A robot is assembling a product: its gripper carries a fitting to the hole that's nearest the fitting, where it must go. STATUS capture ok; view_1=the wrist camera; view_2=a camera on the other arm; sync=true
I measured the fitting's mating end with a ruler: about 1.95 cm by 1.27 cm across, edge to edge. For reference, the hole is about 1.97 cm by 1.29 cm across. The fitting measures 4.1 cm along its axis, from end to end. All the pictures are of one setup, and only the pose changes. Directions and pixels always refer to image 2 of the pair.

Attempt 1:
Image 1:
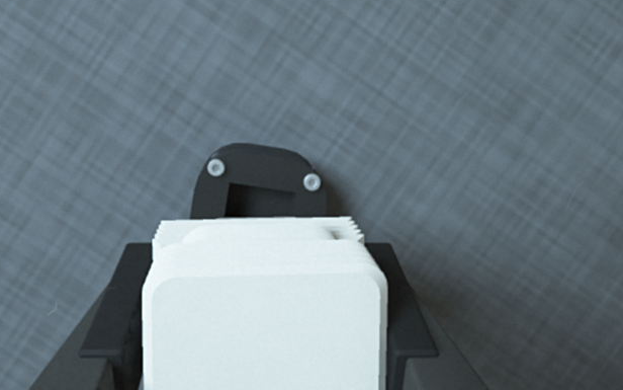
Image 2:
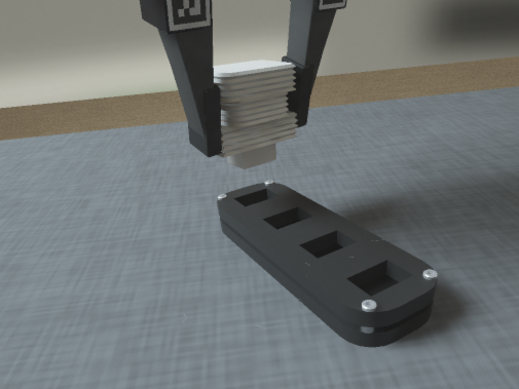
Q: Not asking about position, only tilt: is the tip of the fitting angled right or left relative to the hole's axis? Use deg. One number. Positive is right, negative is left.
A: -2.3
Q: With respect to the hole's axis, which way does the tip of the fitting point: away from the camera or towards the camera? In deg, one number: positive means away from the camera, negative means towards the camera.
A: -0.9
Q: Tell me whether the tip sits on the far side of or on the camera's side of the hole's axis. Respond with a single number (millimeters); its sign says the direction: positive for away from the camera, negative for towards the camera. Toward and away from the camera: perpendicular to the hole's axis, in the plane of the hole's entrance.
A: -2
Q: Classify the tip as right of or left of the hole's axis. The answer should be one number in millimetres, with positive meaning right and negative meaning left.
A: 0
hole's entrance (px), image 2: (256,197)
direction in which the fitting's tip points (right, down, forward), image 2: [0.03, 0.82, 0.57]

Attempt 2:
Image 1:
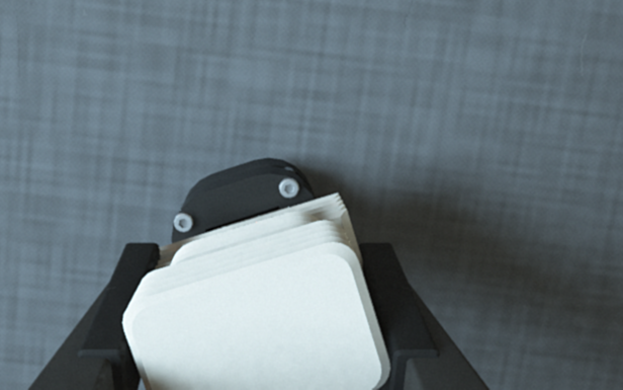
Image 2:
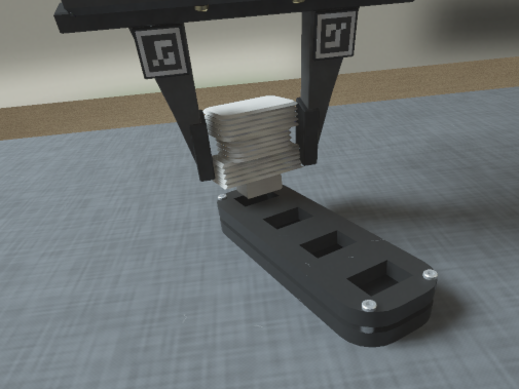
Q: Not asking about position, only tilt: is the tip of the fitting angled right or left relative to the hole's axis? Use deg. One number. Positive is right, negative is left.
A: +0.5
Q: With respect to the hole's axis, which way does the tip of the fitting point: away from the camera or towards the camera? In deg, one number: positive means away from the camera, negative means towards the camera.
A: -1.3
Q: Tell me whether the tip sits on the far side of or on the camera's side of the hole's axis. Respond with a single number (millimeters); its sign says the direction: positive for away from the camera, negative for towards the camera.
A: +2
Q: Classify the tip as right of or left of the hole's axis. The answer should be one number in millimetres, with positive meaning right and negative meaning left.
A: +2
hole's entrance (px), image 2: (256,197)
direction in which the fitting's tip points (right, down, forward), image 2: [0.08, 0.82, 0.56]

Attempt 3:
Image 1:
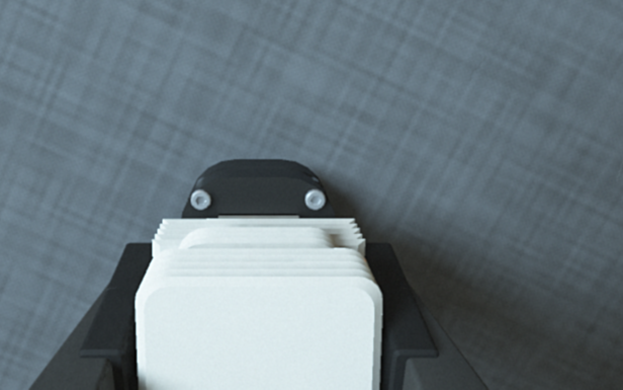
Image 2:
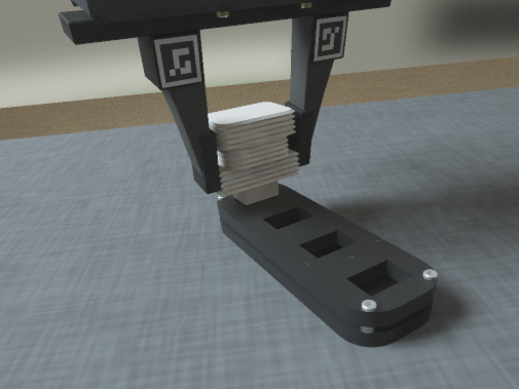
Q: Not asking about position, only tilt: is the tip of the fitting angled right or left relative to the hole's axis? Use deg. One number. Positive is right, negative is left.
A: -0.1
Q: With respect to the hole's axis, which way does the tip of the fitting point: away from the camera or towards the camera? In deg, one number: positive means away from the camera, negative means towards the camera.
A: 0.0
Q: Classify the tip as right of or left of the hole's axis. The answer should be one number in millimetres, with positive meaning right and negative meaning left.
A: 0
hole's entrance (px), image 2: (256,197)
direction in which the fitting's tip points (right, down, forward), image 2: [0.07, 0.81, 0.58]
